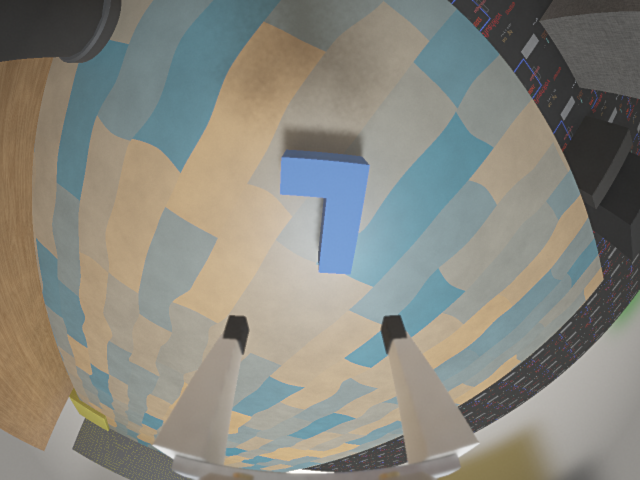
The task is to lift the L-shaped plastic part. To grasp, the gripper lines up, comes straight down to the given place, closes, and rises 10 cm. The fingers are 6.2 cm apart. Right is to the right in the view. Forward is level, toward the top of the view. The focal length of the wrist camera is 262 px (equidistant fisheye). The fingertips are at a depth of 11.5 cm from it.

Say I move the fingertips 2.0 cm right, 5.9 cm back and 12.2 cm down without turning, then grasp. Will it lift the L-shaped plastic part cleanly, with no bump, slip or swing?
No

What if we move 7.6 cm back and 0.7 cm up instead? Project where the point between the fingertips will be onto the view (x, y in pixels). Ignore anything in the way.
[316, 407]

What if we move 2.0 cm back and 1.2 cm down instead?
[315, 332]

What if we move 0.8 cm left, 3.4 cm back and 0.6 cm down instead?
[302, 357]

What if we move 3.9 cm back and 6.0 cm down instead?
[315, 298]
